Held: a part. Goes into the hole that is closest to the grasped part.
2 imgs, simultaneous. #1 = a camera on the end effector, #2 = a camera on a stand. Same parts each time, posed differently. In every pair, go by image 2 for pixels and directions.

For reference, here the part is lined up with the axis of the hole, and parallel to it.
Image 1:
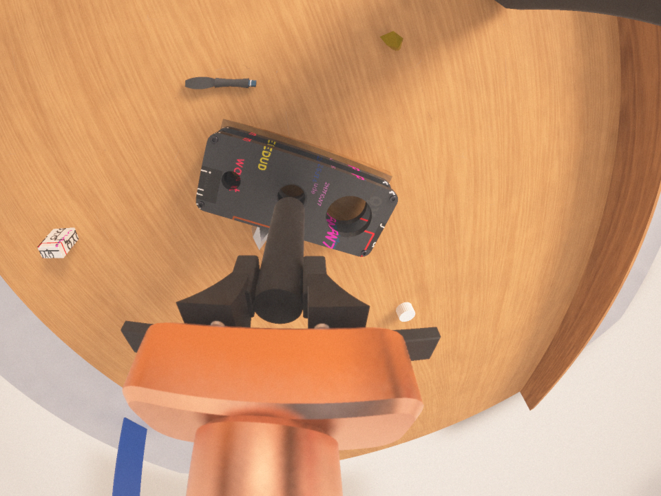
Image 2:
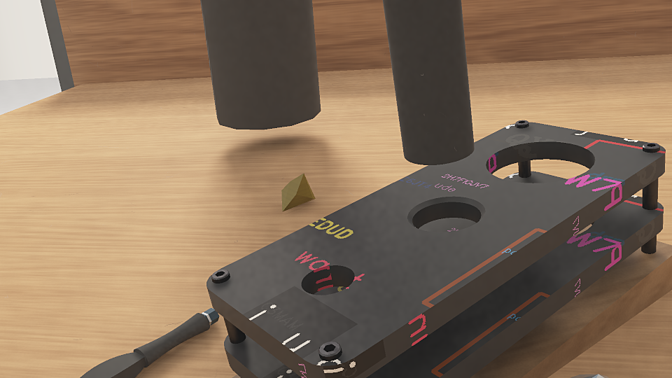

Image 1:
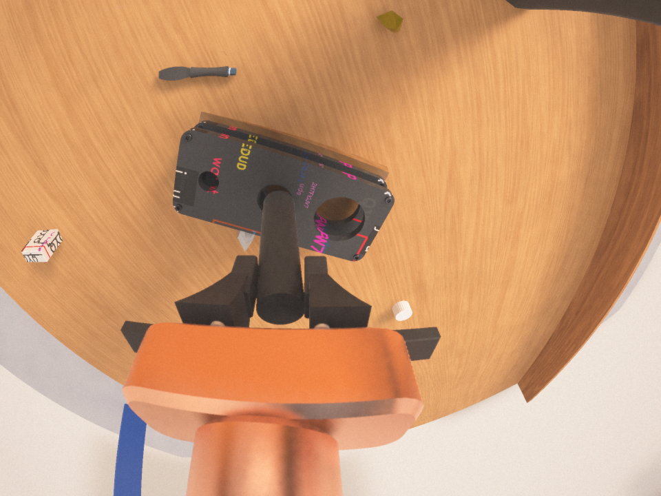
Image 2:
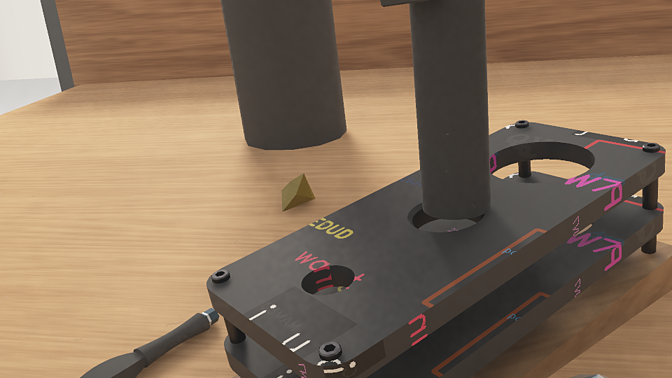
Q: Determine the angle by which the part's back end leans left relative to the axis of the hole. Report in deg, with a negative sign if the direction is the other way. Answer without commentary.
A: -3
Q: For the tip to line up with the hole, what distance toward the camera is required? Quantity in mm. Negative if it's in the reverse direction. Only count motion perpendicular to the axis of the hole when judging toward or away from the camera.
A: 2
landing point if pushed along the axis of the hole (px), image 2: (456, 210)

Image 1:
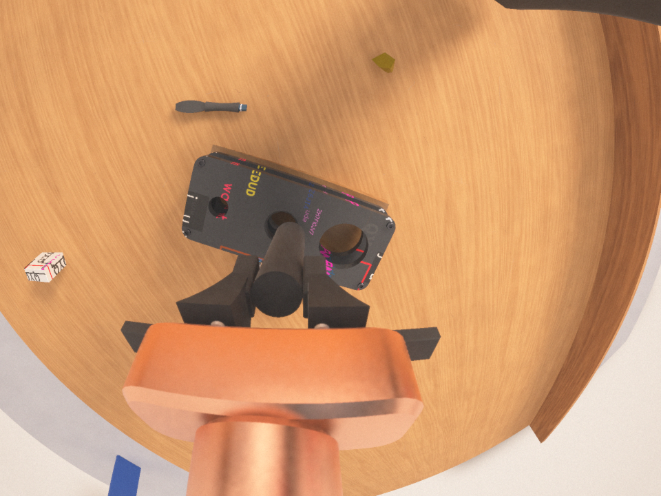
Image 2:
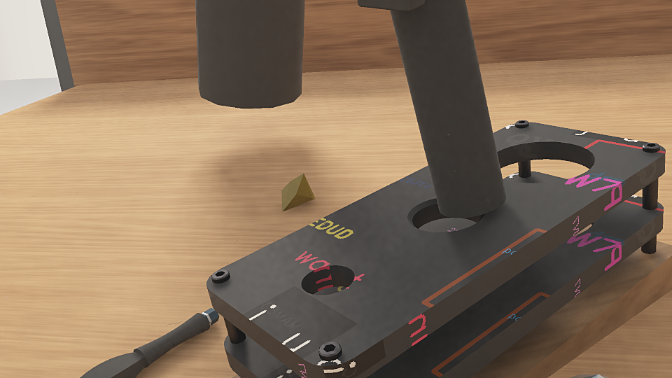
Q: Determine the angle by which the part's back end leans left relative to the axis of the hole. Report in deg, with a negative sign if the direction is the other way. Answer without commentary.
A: 7
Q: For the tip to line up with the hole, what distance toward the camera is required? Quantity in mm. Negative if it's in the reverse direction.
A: 3
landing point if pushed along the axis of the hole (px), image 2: (472, 206)

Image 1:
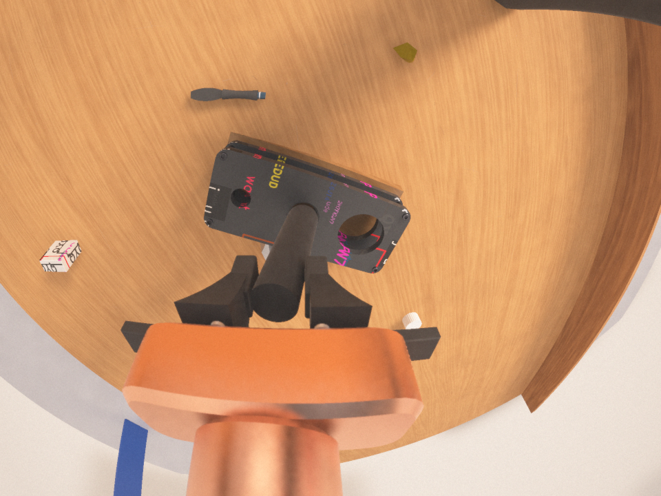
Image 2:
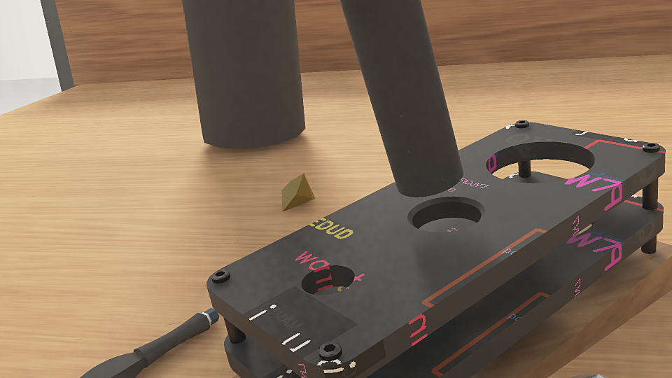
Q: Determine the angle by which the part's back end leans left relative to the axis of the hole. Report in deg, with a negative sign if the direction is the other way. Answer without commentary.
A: 8
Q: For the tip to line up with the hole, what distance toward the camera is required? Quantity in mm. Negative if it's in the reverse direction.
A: 2
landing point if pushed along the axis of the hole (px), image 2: (433, 211)

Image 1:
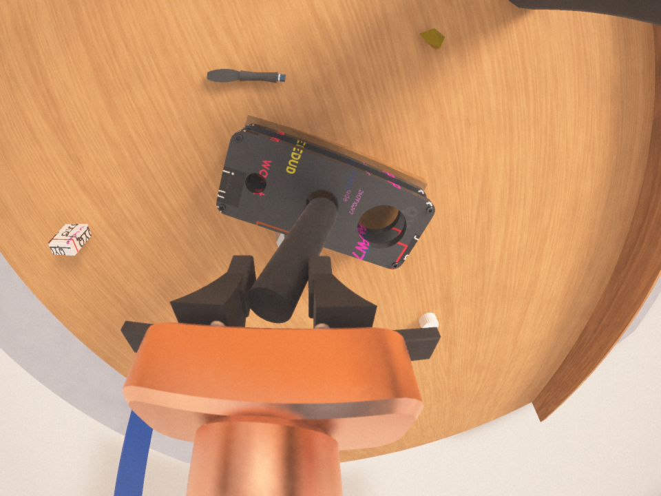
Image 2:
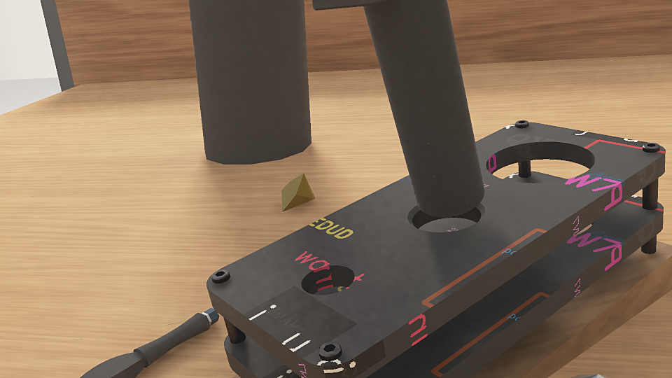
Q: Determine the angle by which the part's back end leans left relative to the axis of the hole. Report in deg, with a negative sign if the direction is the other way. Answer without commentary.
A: 6
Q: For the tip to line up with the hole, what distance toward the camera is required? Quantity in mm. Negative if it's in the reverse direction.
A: 0
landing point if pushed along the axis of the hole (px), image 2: (452, 212)
